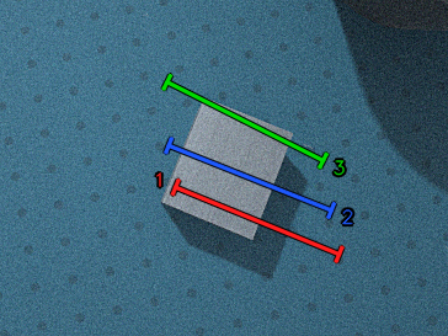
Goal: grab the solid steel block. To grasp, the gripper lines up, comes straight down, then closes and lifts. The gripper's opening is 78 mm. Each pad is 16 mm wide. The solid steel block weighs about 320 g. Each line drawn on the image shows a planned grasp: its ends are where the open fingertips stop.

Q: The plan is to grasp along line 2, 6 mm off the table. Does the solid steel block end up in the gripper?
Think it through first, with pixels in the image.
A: Open fingertips: (168, 145) and (331, 210)
Way in: clear.
The fingers overlap it by 16 mm from their tips.
Width at the pads: 38 mm
Once gripped, the pads press on it head-on.
Weight: about 320 g
Center of mass: (222, 169), 2 mm horizontally from the middle of where it's gripped
The pads can hold that.
Answer: Yes
